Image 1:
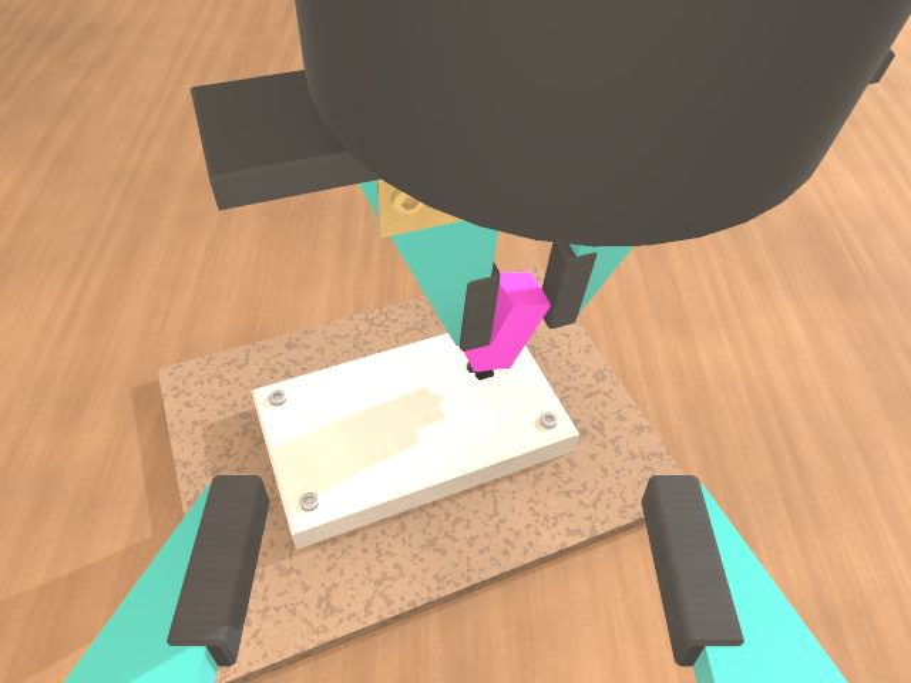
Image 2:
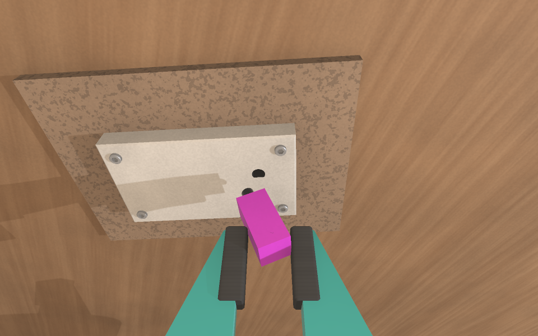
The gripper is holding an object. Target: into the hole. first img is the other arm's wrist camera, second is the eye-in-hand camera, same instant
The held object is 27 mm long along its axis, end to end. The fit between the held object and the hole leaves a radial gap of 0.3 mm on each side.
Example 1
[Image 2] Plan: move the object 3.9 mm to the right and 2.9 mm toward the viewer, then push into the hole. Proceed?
No. Swing the object's tail end 21° to the left, pivoting on its tip. Twist it 2° clockwise, as seen from its tail end. Then make that move, and guide it straight in.
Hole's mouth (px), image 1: [484, 373]
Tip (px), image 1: [474, 369]
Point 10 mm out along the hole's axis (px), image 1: [486, 348]
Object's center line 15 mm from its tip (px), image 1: [499, 326]
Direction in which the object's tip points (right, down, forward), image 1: [-0.37, 0.67, 0.64]
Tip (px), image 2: [247, 192]
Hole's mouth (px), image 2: [258, 174]
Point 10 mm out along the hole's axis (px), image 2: [258, 193]
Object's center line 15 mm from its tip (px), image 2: [261, 222]
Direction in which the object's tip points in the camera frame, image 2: [-0.37, -0.61, 0.70]
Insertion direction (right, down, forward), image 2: [-0.01, -0.64, 0.77]
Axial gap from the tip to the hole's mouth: 6.8 mm
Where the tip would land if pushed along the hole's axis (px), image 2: [247, 179]
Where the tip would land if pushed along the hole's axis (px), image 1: [472, 385]
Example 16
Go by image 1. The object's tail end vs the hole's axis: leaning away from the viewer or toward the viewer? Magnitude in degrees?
Away, 8°
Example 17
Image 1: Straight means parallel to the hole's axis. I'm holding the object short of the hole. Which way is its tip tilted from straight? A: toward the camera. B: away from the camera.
A
